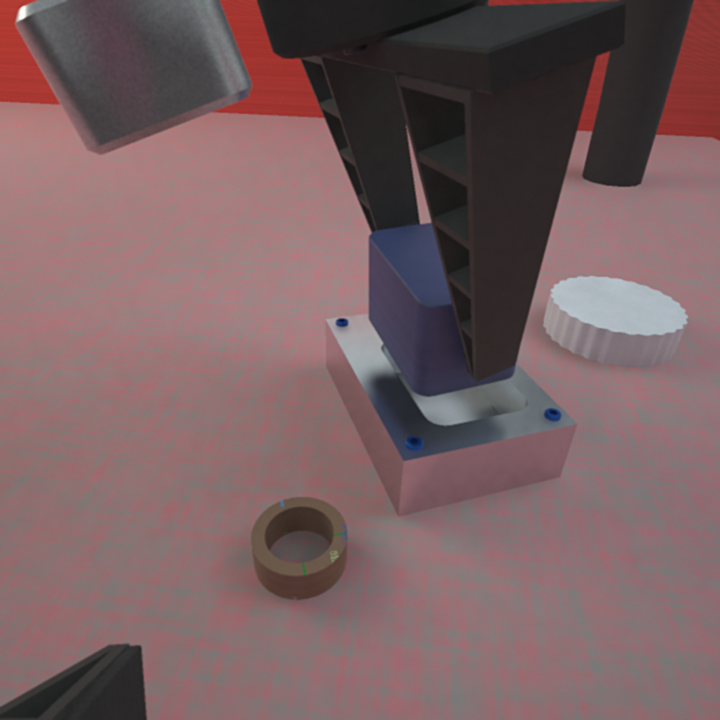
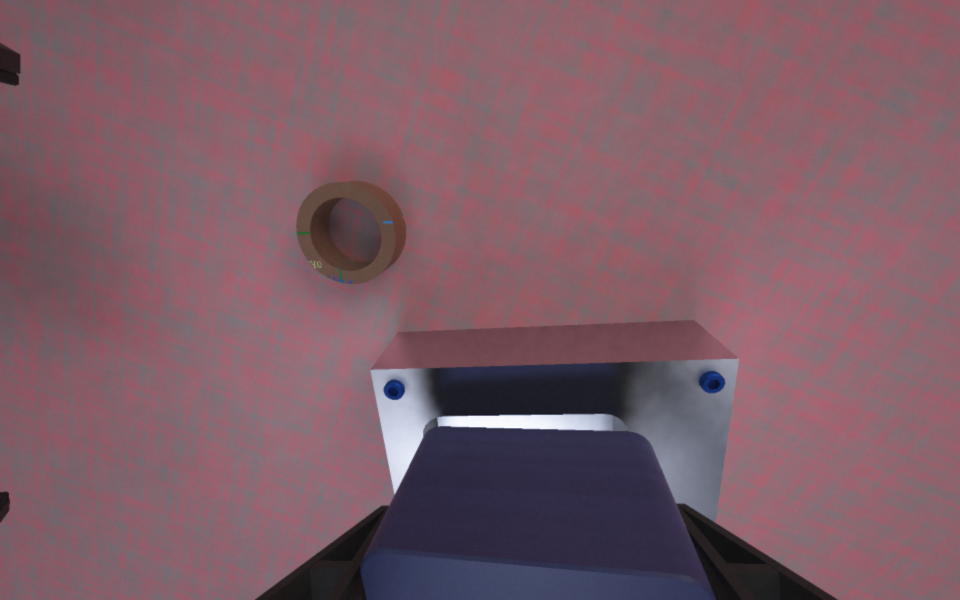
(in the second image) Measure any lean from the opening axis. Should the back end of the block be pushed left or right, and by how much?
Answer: Right, 3.8°
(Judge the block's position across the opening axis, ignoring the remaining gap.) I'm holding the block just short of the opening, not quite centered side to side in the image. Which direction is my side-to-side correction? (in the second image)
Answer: Leftward.
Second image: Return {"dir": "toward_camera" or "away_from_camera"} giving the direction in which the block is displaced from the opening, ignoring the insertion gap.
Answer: {"dir": "toward_camera"}
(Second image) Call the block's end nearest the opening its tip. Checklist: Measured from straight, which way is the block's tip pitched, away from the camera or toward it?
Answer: The tip is pitched 3.3° away from the camera.
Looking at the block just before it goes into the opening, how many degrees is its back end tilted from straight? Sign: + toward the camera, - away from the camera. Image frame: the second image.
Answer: +3.3°
